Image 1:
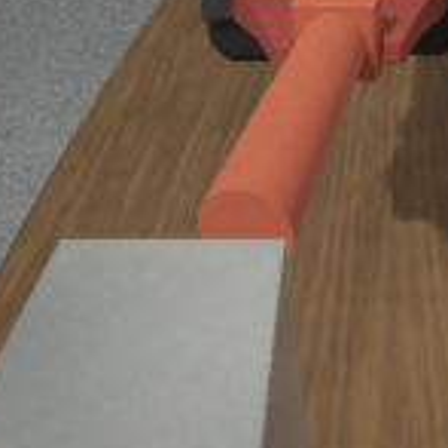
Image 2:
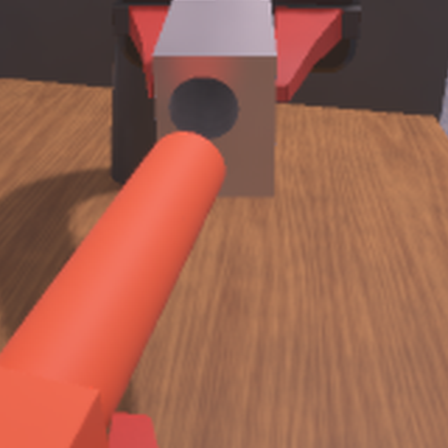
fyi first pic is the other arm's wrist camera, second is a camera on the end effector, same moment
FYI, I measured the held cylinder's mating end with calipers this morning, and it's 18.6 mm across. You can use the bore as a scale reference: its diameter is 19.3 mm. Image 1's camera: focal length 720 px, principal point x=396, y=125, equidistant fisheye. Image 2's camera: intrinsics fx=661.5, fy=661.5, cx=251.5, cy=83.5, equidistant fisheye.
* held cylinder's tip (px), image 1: x=245, y=230
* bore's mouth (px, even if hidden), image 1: x=206, y=324
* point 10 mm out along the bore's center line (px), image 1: x=216, y=283
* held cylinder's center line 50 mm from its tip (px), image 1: x=306, y=100
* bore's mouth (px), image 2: x=203, y=108
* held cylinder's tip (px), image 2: x=186, y=168
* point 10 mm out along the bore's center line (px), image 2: x=201, y=125
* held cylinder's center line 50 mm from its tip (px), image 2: x=112, y=291
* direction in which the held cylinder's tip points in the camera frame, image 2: [0.17, -0.32, 0.93]
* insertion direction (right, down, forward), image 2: [-0.01, -0.40, 0.92]
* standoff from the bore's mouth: 28 mm
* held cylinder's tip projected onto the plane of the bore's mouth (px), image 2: x=195, y=115
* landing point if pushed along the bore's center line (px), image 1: x=223, y=334
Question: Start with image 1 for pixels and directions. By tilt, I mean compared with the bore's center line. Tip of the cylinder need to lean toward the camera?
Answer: Yes
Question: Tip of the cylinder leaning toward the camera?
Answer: No
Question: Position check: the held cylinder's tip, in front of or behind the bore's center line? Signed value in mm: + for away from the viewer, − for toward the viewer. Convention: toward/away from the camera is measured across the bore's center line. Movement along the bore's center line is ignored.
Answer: +1
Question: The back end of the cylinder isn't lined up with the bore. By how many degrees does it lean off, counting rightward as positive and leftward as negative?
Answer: +8°
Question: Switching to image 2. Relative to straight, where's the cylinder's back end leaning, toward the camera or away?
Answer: It's leaning toward the camera.
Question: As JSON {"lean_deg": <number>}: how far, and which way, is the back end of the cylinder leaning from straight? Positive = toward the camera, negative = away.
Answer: {"lean_deg": 3}
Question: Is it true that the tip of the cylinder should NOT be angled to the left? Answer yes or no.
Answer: no
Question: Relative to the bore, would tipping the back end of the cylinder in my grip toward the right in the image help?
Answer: Yes
